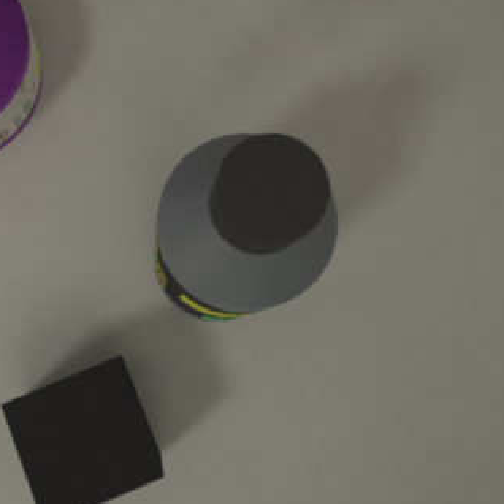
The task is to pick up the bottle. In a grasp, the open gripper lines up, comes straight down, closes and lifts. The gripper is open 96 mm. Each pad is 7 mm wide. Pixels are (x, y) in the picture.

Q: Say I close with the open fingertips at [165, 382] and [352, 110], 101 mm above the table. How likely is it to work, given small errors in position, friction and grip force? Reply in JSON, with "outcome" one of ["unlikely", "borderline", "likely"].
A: {"outcome": "borderline"}
